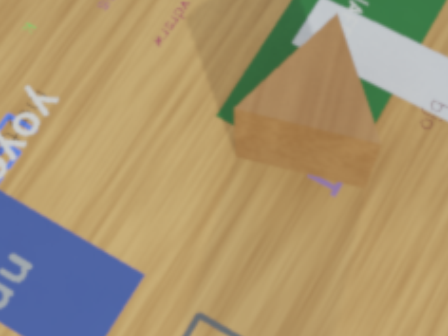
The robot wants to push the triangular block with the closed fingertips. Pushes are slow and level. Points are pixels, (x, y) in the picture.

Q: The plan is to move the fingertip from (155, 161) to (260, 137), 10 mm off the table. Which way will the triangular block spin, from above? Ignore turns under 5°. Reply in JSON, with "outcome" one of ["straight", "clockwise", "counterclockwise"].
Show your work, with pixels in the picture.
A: In the picture, it goes mostly right.
The center of mass is at (313, 113). Projected to the push's height, it's at (311, 125).
The push's line passes through the center of mass.
Pushing right, through the center of mass, slides it with almost no turn.
Answer: {"outcome": "straight"}
